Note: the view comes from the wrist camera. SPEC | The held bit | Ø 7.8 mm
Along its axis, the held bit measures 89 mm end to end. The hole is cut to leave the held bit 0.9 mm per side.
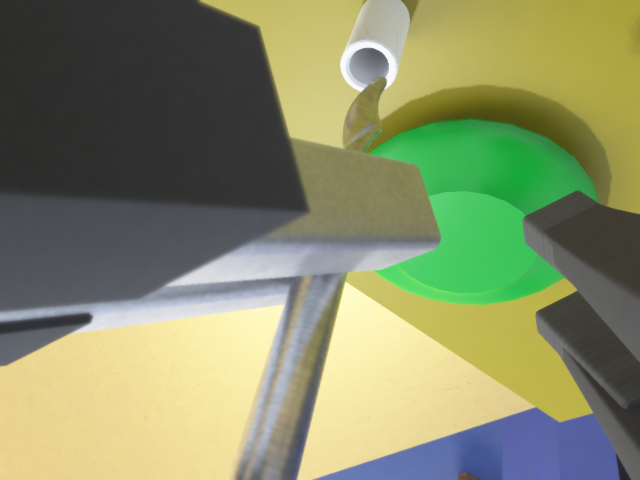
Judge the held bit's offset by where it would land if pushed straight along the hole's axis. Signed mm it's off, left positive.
-3 mm
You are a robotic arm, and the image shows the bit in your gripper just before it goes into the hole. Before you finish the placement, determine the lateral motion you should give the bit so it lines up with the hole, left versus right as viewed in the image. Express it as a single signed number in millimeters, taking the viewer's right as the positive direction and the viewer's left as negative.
-3 mm
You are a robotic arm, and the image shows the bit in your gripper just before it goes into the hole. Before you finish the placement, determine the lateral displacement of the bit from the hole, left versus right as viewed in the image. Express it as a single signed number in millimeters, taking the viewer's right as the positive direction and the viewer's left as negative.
+3 mm
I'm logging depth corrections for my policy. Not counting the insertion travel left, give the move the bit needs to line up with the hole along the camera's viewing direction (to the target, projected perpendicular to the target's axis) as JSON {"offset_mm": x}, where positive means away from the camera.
{"offset_mm": 4}
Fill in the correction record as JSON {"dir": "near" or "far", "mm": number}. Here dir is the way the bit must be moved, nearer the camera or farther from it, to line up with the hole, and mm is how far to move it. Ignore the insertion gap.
{"dir": "far", "mm": 4}
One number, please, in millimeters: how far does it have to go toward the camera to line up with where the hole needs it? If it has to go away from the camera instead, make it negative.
-4 mm
